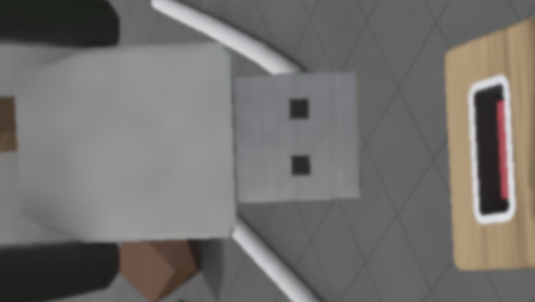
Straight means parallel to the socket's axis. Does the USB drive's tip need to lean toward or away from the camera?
It needs to lean away from the camera.

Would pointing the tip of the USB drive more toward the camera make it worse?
Yes

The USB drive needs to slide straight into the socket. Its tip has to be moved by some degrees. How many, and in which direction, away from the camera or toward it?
21 degrees, away from the camera.

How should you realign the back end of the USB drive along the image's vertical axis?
Tilt it up

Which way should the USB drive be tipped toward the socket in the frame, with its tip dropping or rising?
dropping

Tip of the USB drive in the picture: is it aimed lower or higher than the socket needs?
higher

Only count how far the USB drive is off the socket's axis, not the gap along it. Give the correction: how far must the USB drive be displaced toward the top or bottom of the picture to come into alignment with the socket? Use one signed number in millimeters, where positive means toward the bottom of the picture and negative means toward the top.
+1 mm

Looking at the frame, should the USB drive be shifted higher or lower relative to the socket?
Lower

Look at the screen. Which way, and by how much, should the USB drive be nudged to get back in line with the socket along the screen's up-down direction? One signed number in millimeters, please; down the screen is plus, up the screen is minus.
+1 mm
